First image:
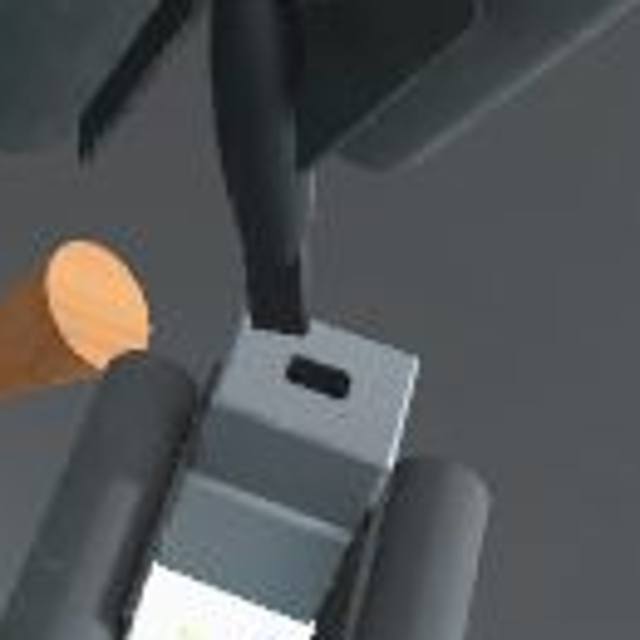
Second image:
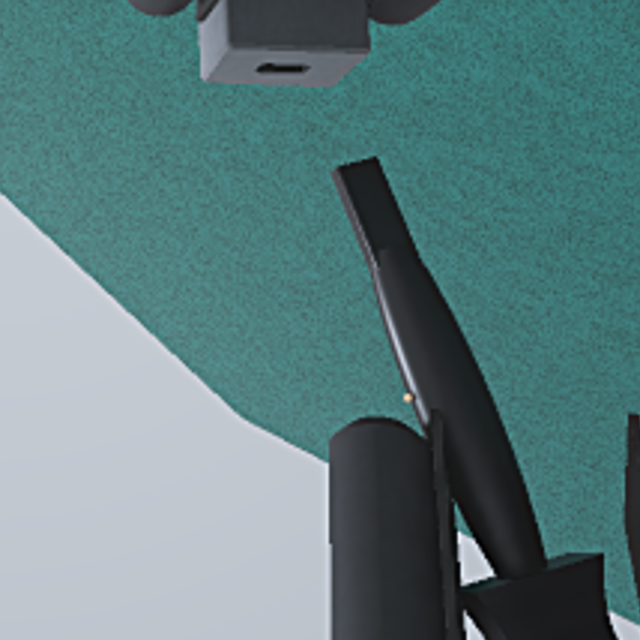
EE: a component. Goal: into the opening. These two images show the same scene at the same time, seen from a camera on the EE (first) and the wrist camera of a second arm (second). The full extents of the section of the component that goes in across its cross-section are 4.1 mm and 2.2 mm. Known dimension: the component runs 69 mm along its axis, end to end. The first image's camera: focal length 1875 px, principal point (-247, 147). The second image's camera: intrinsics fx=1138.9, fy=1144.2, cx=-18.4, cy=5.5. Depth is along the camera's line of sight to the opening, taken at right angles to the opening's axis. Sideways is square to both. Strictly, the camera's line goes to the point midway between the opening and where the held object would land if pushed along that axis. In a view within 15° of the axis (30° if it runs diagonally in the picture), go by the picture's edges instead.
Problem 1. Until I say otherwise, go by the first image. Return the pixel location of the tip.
(282, 322)
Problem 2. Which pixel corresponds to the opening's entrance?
(318, 377)
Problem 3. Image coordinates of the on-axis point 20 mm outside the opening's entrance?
(395, 197)
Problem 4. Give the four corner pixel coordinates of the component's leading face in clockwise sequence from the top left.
(257, 306), (314, 315), (307, 338), (250, 329)
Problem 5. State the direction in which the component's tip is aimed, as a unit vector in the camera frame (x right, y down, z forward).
[0.24, 0.71, 0.66]
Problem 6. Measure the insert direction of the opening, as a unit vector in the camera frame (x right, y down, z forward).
[-0.06, 0.71, 0.70]
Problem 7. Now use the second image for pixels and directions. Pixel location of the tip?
(353, 164)
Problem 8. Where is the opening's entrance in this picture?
(282, 69)
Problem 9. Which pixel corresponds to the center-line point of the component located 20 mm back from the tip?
(448, 393)
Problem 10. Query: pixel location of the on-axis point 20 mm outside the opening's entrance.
(295, 280)
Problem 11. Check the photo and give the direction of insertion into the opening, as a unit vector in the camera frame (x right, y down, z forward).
[0.03, -0.94, 0.34]
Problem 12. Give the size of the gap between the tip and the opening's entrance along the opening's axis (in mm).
10.5
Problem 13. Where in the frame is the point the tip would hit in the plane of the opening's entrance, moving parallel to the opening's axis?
(344, 52)
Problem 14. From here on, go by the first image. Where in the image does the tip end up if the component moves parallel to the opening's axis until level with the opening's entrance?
(247, 411)
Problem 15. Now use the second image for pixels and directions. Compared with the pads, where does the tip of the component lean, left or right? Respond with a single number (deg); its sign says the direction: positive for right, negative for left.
-17
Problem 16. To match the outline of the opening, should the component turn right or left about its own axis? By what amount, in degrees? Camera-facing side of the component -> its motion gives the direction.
Unclear from this view: somewhere between 10° left and 18° right. I'd look again from closer, or from another side.
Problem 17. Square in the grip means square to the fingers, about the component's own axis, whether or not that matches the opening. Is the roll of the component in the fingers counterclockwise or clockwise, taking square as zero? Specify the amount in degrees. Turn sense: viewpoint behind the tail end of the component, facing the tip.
Unclear from this view: somewhere between 32° clockwise and 4° clockwise. A closer look or another angle would help.
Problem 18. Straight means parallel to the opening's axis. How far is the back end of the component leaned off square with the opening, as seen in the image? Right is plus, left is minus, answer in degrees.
17°
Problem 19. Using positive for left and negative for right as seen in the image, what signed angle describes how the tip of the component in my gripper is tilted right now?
17°
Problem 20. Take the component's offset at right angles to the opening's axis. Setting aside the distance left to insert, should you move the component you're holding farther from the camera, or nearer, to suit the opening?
Farther
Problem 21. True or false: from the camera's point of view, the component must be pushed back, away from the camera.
True
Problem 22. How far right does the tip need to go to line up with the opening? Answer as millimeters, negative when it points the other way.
-5.7
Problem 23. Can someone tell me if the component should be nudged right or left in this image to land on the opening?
It should be nudged left.
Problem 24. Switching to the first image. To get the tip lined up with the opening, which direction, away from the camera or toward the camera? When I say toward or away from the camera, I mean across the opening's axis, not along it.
away
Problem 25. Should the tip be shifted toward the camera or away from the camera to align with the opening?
away
